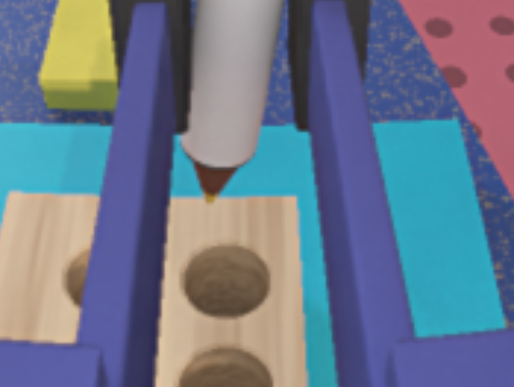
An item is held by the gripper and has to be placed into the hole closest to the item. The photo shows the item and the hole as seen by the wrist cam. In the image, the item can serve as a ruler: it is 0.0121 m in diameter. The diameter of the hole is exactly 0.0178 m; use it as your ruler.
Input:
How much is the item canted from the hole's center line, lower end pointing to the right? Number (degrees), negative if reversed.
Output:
-8
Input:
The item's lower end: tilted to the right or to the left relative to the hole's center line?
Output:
Left
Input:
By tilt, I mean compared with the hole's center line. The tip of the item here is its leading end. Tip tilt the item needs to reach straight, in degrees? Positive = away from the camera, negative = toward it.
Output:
+6°
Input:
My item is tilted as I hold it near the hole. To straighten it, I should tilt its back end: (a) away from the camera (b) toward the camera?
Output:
b
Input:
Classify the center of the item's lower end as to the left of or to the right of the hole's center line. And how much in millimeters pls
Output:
Left, 2.4 mm
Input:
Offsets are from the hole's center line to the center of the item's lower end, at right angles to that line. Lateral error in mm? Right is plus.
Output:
-2.4 mm
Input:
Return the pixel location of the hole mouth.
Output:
[226, 278]
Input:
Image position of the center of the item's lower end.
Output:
[209, 201]
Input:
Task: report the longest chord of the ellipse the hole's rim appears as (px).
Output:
88 px
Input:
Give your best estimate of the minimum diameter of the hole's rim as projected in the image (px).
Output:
74 px
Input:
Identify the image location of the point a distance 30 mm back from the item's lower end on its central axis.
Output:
[229, 69]
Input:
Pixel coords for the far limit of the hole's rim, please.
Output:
[224, 242]
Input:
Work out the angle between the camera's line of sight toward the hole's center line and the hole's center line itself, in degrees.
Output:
29 degrees
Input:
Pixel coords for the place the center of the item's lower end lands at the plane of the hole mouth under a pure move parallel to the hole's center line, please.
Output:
[215, 288]
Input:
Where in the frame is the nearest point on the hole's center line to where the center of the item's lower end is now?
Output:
[222, 190]
